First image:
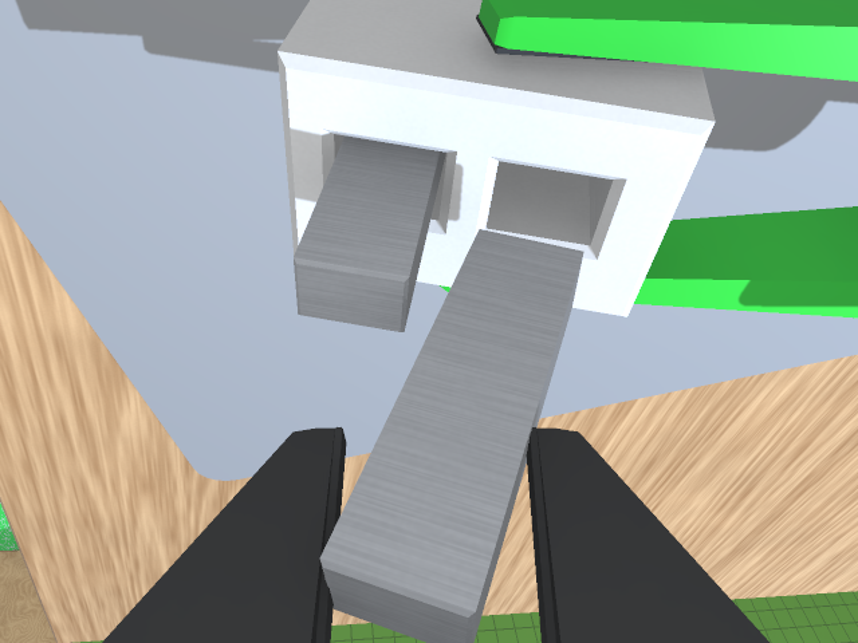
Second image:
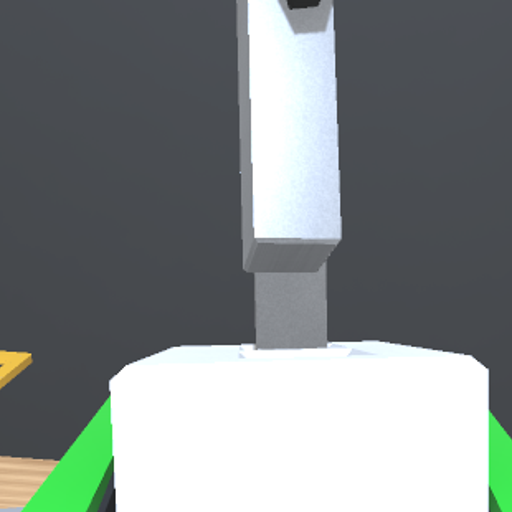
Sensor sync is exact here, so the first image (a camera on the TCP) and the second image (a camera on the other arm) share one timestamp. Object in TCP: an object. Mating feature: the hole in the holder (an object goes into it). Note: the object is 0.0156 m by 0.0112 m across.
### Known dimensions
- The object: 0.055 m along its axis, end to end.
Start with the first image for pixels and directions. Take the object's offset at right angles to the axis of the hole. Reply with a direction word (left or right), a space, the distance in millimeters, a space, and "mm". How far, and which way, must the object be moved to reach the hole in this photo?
right 2 mm

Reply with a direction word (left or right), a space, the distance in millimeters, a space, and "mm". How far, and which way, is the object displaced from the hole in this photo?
left 2 mm

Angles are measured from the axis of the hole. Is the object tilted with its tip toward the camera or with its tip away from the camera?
It's tilted 2° with its tip away from the camera.

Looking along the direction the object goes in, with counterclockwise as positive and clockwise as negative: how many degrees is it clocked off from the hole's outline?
5°

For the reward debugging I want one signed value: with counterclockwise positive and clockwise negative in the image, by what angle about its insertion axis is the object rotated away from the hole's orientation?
5°

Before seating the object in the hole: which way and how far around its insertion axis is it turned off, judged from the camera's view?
counterclockwise 5°

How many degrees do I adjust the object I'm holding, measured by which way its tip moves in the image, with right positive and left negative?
-11°

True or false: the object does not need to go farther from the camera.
True

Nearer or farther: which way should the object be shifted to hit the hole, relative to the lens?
Nearer
